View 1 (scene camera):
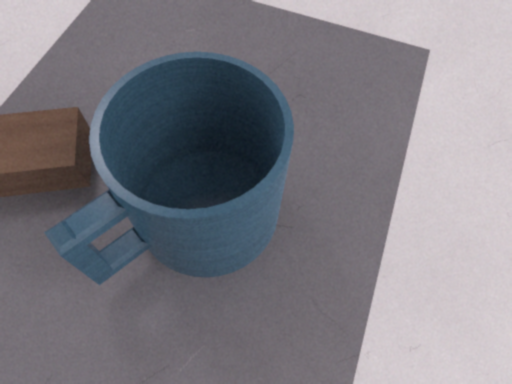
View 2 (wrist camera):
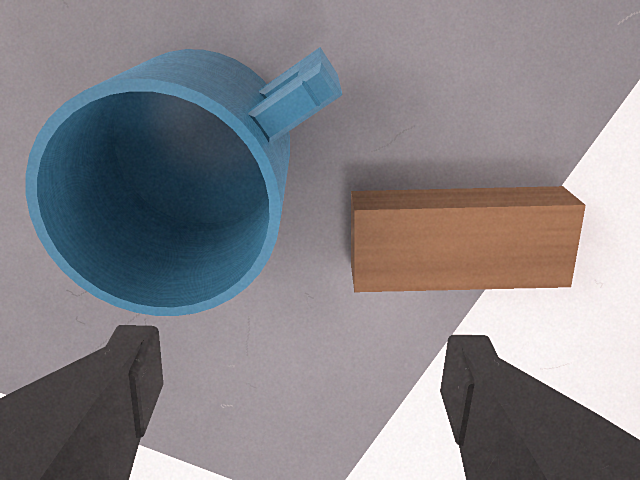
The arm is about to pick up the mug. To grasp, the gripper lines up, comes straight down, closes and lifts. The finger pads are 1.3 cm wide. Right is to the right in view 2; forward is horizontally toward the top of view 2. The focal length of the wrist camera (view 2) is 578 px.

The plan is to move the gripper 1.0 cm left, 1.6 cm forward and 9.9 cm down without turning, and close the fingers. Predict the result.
It's held firmly, and lifts cleanly.
